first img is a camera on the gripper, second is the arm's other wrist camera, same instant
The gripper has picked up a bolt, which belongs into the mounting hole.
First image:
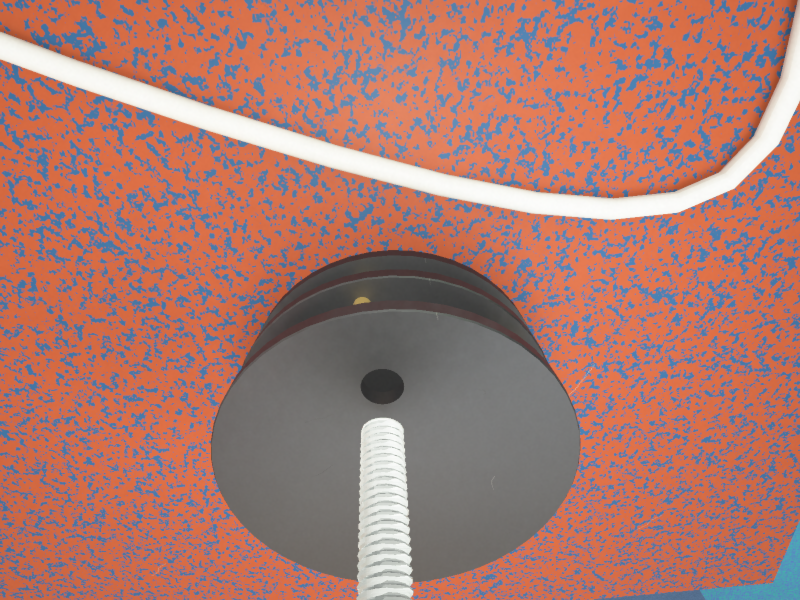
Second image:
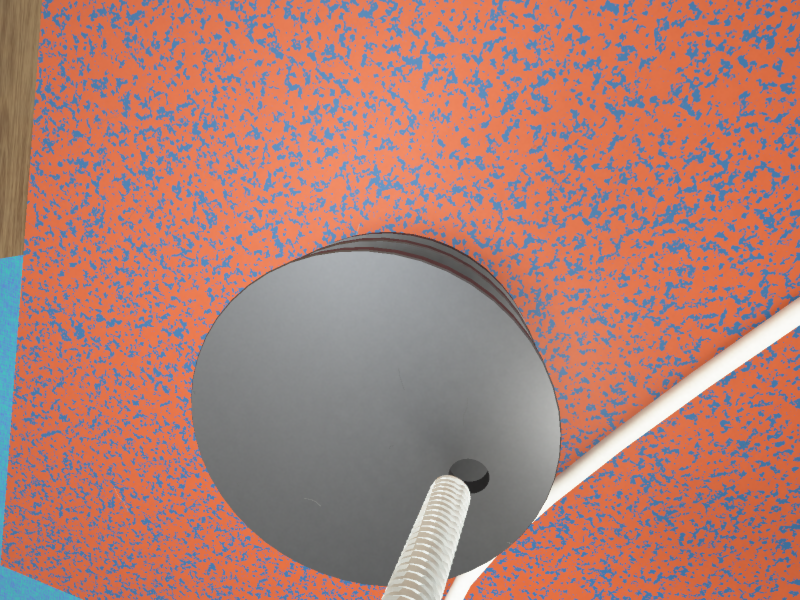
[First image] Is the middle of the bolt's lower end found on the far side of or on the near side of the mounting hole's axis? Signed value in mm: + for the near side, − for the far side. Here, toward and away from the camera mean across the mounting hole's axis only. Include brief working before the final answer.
The first image: tip at (382, 429), mounting hole at (382, 386)
The second image: tip at (450, 492), mounting hole at (468, 476)
Let g be the gap along the axis, d the offset away from the first image's camera, and s the offset to the right in the first image
s ≈ 0.2 mm
In the first image it looks 9.8 mm out along the axis: 0.61 g + 0.8 d = 9.8
In the second image it looks 3.8 mm out along the axis: 0.6 g - 0.42 d + 0.68 s = 3.8
Solving: g = 9.6 mm, d = 5.0 mm
Answer: -5.0

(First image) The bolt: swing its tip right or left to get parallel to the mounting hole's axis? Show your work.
Tip at (382, 429)
30 mm back along its center line: (384, 572)
If it were straight, that would be at (379, 554)
The difference has a component of 6.2 px right
At about 5.75 px/mm, that's 6.2 / 5.75 = 1.1 mm
Its rear end leans asin(1.1 / 30) = 2° that way, so its tip points left
Answer: Right

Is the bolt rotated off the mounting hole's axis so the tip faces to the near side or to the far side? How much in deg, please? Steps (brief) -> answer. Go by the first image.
Tip at (382, 429)
30 mm back along its center line: (384, 572)
If it were straight, that would be at (379, 554)
The difference has a component of 22.0 px to the far side
At about 3.64 px/mm, that's 22.0 / 3.64 = 6.0 mm
Its rear end leans asin(6.0 / 30) = 12° that way, so its tip points to the near side
Answer: 12° to the near side
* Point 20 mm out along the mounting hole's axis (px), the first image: (380, 446)
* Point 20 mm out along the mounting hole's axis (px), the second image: (470, 534)
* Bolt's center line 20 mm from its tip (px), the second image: (429, 551)
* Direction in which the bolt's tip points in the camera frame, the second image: [0.33, -0.18, 0.93]
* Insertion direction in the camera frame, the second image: [0.14, -0.26, 0.96]
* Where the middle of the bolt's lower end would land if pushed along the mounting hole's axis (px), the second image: (451, 467)
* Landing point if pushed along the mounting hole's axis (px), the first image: (382, 403)

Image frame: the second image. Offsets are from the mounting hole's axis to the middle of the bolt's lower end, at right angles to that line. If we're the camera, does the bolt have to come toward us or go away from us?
away from us

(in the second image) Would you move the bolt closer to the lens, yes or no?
No

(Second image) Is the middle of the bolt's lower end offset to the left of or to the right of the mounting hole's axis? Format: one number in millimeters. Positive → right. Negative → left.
-4.5

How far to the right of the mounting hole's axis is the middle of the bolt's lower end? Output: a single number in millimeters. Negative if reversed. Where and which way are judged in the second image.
-4.5

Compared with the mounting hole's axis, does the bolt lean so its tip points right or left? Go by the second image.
Right
